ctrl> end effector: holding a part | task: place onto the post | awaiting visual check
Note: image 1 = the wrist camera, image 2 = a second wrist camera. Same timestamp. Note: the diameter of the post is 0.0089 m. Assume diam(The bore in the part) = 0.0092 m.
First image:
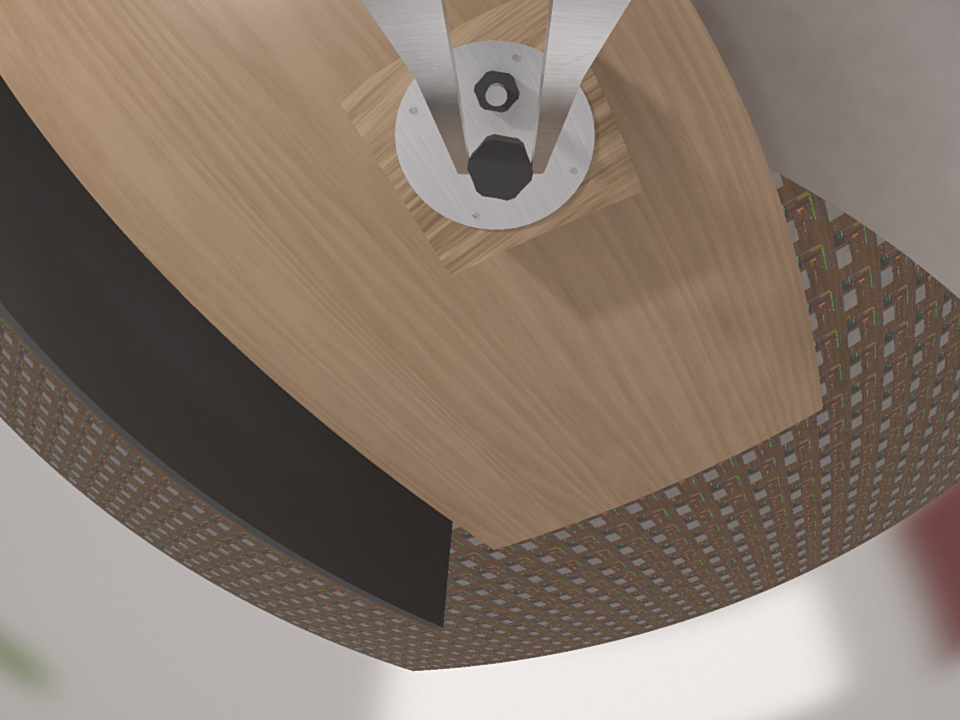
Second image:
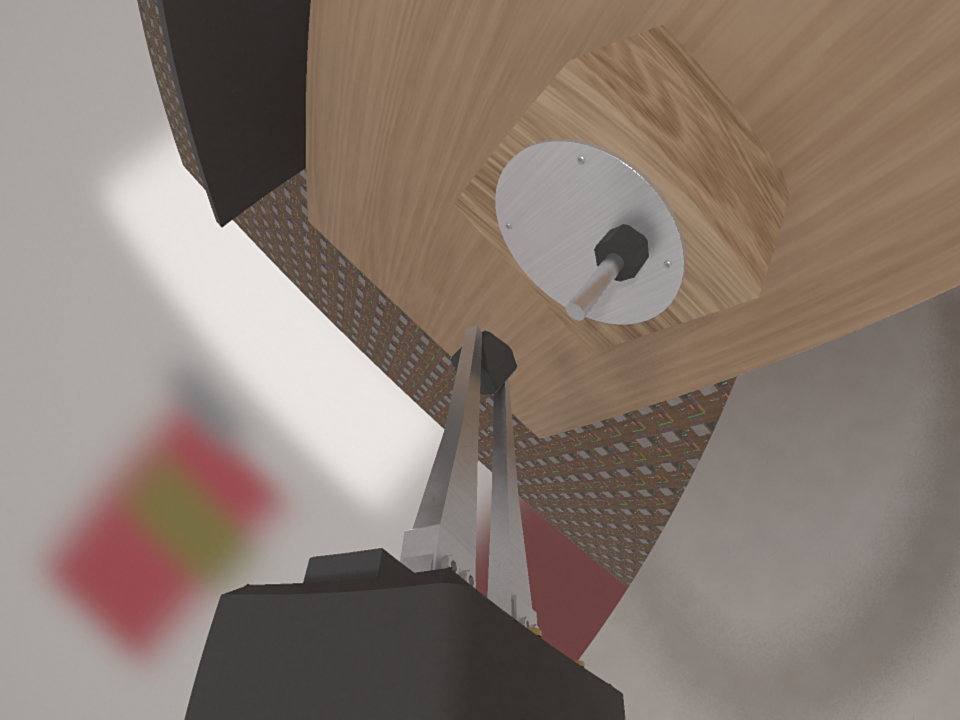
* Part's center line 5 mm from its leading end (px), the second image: (487, 359)
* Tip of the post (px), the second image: (575, 311)
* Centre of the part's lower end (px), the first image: (501, 162)

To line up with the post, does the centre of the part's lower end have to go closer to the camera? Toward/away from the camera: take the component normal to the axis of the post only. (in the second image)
Yes

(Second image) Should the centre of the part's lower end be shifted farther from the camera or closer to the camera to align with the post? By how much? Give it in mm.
19.0 mm closer
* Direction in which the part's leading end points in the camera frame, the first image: [0.06, -0.60, 0.80]
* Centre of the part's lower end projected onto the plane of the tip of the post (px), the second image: (532, 309)
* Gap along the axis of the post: 27.2 mm
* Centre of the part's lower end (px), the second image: (495, 351)
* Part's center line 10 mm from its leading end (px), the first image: (500, 167)
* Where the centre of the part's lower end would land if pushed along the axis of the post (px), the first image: (500, 149)
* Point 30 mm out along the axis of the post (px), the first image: (495, 100)
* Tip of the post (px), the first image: (496, 95)
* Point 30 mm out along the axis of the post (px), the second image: (533, 362)
